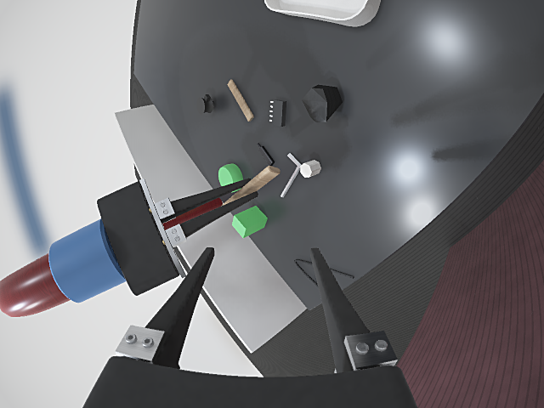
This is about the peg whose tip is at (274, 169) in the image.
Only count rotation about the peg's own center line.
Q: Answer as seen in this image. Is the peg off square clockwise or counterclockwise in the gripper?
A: clockwise

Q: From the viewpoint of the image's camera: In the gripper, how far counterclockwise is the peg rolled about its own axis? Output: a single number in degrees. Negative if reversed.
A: -24
